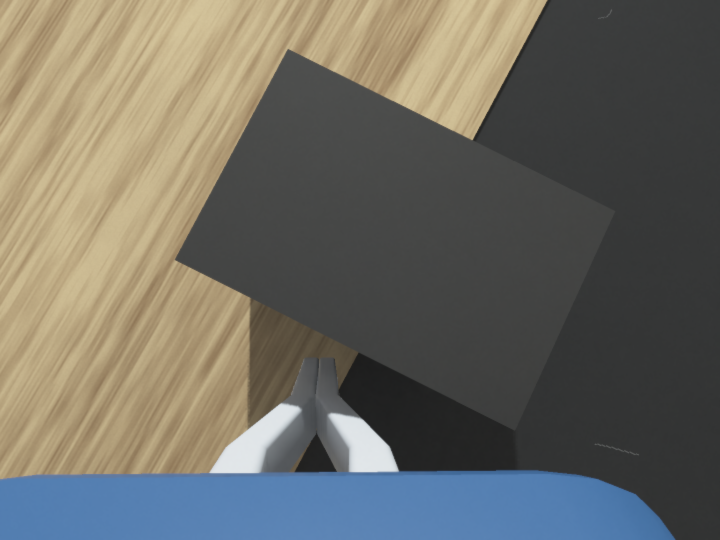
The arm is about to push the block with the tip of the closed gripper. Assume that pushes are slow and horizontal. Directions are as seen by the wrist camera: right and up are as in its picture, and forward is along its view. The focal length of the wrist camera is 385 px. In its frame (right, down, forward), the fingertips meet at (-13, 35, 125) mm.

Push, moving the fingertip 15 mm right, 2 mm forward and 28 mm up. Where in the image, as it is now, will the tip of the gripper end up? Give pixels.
(365, 289)

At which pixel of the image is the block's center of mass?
(385, 251)

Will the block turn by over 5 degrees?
No.
